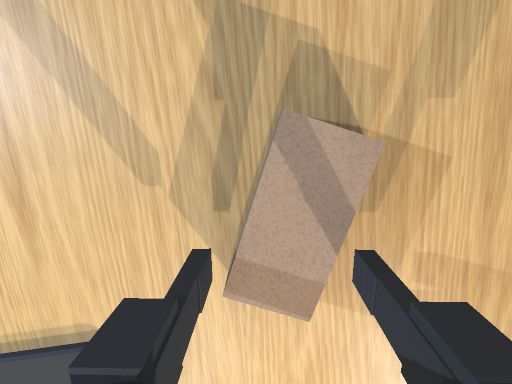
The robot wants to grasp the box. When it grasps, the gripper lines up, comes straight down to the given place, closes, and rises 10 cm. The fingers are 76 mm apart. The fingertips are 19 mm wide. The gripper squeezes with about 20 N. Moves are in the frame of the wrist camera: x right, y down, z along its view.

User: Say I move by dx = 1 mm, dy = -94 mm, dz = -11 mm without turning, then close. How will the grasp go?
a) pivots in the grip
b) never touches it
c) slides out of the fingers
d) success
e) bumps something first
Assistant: b

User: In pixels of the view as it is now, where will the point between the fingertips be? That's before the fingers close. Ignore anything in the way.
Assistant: (285, 82)

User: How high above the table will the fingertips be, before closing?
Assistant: 13 mm

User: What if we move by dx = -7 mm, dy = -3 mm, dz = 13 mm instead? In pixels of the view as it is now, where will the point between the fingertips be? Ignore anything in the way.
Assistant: (268, 253)

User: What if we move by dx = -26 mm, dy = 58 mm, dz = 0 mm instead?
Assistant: (233, 371)
